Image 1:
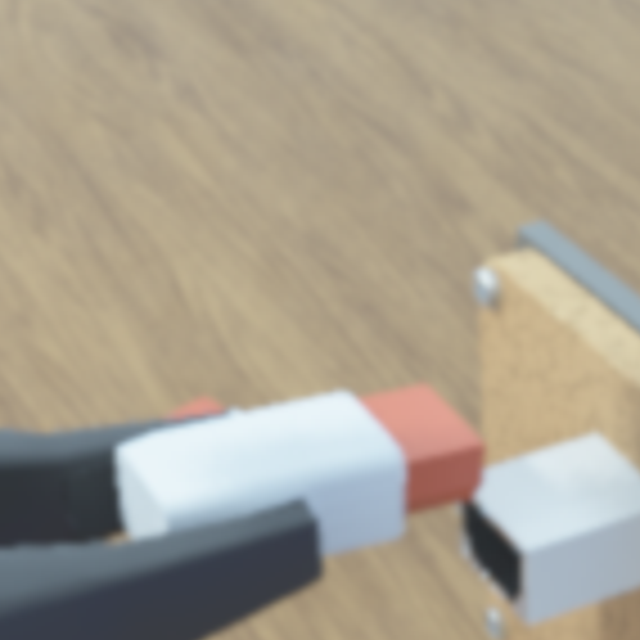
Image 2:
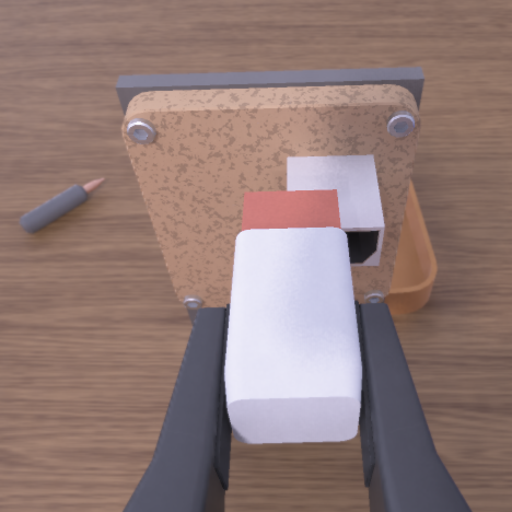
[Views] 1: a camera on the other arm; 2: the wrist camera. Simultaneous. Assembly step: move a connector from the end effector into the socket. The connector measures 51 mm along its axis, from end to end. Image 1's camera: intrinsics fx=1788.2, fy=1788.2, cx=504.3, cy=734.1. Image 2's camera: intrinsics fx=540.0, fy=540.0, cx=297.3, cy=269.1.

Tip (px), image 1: [455, 445]
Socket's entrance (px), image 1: [491, 551]
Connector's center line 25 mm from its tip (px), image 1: [307, 480]
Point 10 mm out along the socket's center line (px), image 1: [434, 570]
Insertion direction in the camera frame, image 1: [0.88, -0.33, 0.35]
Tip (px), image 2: [291, 210]
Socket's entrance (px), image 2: [335, 248]
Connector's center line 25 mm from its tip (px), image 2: [292, 297]
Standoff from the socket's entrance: 1 mm
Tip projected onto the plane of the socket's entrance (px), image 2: [291, 208]
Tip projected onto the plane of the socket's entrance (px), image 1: [458, 444]
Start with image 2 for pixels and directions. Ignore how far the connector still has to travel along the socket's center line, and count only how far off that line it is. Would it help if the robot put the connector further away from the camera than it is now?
Yes
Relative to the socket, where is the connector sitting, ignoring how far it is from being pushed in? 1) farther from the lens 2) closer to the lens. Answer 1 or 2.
2
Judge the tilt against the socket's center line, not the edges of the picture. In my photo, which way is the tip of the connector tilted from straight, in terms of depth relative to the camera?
Away from the camera
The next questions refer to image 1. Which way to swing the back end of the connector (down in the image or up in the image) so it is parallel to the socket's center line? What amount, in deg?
3.5 degrees down
